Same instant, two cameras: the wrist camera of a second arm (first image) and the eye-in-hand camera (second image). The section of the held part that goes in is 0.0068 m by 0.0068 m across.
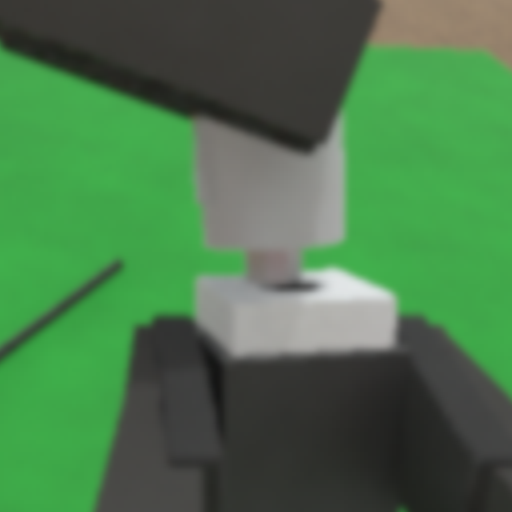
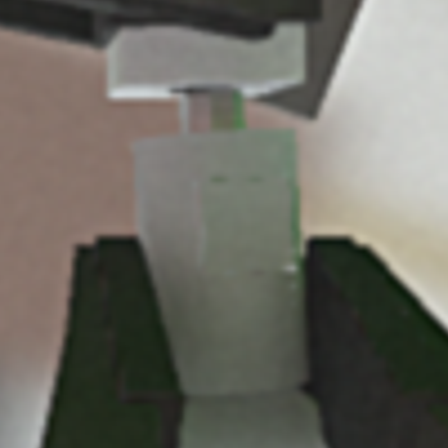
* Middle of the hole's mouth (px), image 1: (290, 286)
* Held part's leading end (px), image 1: (273, 281)
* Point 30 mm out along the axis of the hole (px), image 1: (297, 34)
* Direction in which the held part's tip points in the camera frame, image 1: [0.07, 0.97, 0.25]
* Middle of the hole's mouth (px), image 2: (198, 89)
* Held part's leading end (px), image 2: (211, 92)
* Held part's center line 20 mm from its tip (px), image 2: (220, 263)
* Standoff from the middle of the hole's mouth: 0.5 mm
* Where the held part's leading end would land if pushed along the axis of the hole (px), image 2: (211, 88)
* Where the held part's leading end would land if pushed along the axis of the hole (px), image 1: (273, 285)
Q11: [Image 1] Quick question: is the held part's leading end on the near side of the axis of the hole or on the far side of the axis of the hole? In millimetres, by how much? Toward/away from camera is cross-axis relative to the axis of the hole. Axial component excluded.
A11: Far side, 0.5 mm
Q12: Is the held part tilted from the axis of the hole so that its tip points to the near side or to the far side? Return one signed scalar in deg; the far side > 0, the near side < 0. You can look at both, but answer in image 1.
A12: -1
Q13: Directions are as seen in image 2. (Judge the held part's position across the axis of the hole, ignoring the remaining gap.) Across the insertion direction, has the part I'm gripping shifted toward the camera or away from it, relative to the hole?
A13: It has shifted toward the camera.
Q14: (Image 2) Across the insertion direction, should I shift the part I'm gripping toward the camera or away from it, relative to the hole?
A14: I should shift it away from the camera.
